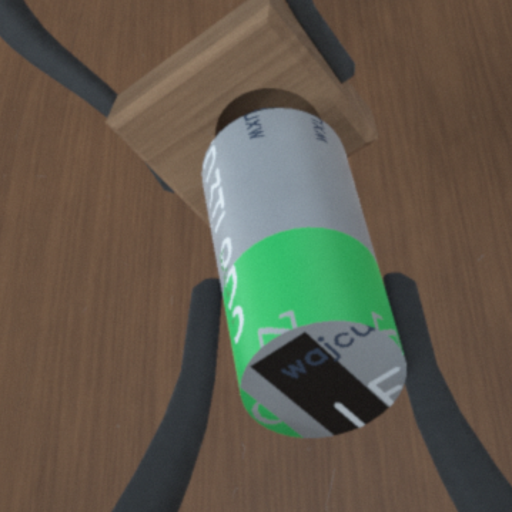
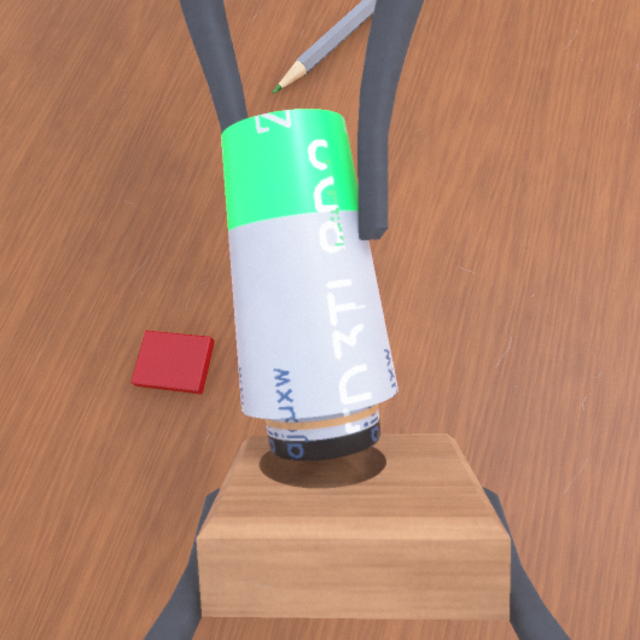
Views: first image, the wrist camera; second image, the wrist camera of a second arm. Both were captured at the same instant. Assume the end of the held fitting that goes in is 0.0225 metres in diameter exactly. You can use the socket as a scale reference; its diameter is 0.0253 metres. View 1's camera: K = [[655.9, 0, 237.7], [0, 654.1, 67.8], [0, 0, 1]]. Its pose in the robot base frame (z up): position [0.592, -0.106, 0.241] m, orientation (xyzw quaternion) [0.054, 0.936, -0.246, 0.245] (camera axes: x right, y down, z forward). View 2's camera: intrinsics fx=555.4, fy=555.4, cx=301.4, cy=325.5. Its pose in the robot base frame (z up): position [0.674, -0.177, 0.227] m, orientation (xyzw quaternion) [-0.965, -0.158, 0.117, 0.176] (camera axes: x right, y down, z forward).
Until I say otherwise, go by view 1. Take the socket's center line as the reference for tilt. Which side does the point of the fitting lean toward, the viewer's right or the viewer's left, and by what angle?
The viewer's left, 7°

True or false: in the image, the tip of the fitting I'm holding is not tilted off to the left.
False

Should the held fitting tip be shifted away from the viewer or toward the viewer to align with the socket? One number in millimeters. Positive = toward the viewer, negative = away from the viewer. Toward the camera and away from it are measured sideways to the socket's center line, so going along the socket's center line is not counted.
1.1

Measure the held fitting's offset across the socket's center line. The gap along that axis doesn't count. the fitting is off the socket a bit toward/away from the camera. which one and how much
away, 1.1 mm
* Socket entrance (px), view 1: [269, 136]
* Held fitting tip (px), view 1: [269, 148]
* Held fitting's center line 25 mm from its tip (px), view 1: [285, 218]
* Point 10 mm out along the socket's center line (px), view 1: [269, 160]
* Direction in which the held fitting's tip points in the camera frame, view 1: [-0.08, -0.43, 0.90]
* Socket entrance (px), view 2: [322, 460]
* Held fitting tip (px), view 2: [325, 443]
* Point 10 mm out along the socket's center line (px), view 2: [320, 412]
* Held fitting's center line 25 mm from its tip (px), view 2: [308, 319]
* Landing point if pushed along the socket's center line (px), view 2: [326, 458]
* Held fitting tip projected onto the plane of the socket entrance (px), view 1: [269, 140]
